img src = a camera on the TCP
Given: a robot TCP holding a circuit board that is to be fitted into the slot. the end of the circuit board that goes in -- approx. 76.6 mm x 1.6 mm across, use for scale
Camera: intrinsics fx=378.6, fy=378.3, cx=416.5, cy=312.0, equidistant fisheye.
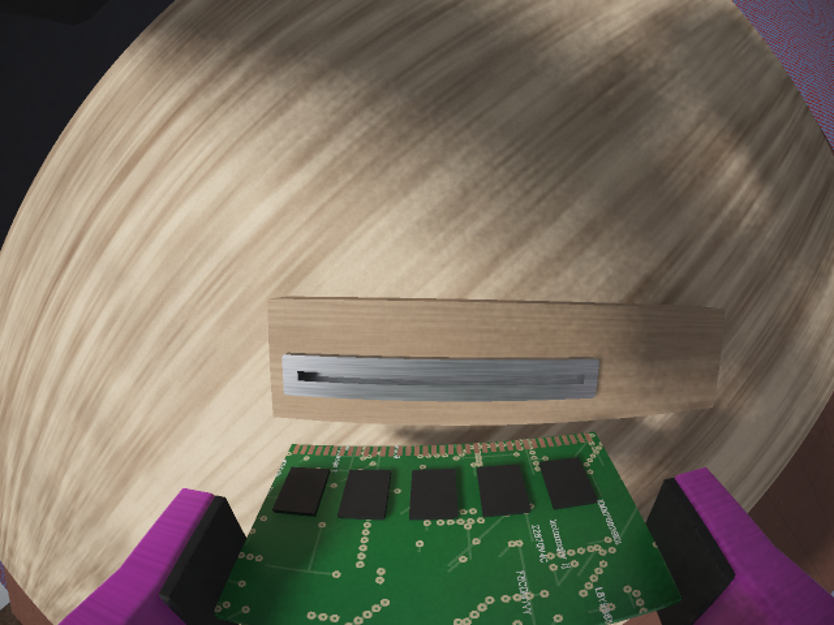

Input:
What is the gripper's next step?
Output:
Tilt the circuit board's tail end 4.0° right and 13.8° closer to the camera, pivoting on its leading end. Roll it 4.3° clockwise, as seen from its tail end. Shift the circuit board 3.0 mm right and 13.6 mm closer to the camera. Then guide it straight in.
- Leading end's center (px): (443, 446)
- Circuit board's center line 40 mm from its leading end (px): (447, 593)
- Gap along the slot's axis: 10.3 mm
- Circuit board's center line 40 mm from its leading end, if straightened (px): (457, 556)
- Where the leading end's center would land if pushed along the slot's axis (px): (441, 430)
